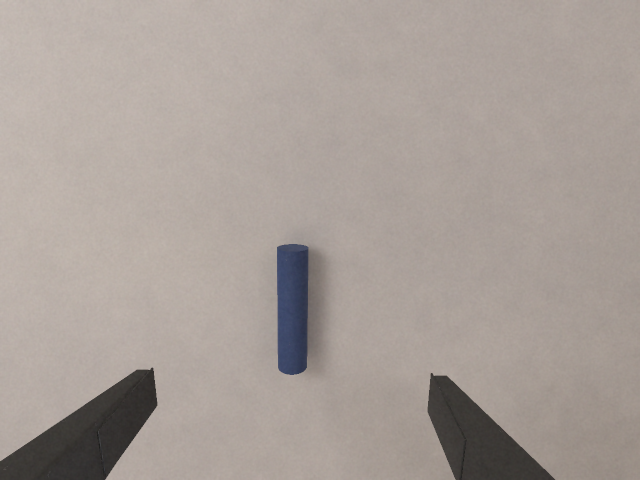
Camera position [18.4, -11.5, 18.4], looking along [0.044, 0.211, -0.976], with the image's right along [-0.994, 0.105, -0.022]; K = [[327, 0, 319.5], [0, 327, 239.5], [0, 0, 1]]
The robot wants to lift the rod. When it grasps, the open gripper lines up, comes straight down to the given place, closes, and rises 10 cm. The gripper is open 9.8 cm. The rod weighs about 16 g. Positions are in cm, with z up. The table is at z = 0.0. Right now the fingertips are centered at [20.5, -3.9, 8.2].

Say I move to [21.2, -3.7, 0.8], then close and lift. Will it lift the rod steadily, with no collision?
Yes.

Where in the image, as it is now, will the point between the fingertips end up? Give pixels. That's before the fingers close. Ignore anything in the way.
[293, 309]

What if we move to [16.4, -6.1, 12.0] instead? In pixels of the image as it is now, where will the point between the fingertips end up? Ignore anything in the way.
[439, 403]

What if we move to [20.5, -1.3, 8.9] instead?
[298, 469]
